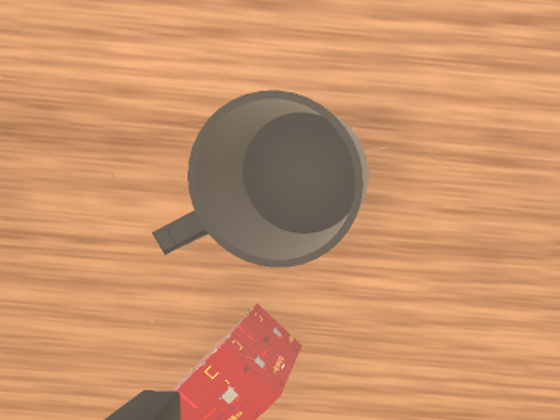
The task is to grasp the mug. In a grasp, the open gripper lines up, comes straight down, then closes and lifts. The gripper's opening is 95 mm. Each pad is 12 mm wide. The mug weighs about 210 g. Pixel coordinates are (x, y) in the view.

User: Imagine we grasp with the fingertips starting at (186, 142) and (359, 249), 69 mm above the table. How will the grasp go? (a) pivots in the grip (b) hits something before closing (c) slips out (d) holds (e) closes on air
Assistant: d
